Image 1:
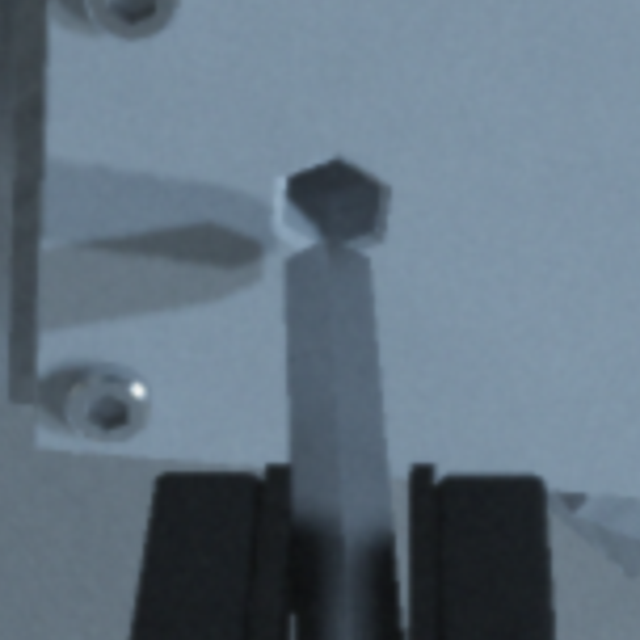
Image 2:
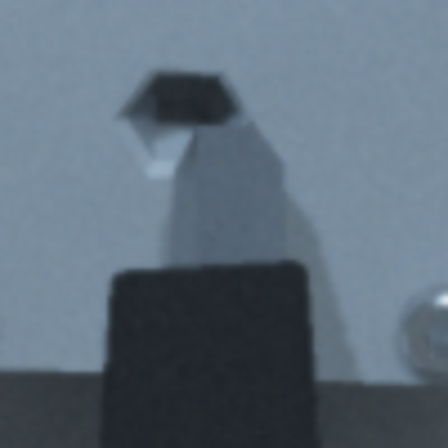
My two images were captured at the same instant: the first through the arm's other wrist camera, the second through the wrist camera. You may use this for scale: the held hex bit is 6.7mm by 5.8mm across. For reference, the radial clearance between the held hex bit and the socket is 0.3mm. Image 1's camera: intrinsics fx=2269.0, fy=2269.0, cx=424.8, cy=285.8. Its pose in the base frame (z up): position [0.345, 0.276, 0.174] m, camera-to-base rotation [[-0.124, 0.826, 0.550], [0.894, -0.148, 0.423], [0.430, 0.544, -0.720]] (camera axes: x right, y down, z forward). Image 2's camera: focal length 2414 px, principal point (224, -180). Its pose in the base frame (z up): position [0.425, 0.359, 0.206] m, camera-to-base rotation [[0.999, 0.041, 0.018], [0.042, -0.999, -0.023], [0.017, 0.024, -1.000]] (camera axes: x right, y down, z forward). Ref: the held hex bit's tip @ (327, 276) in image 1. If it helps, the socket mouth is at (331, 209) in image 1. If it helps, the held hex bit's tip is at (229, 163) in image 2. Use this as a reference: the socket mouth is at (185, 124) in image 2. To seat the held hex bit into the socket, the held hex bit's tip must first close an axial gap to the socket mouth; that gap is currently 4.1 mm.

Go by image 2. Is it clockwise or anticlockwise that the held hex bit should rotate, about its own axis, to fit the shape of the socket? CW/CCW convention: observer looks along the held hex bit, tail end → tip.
Clockwise
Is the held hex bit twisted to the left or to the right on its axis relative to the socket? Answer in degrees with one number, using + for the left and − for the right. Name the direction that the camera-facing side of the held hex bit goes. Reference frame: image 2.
7
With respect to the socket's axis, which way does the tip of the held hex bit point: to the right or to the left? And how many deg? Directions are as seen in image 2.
0°
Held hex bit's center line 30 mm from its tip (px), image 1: (344, 570)
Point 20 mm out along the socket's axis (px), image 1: (328, 383)
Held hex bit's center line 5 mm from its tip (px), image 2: (228, 207)
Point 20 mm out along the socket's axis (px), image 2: (179, 324)
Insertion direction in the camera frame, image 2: [0.00, -0.43, 0.90]
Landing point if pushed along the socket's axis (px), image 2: (229, 126)
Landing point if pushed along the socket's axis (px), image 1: (327, 243)
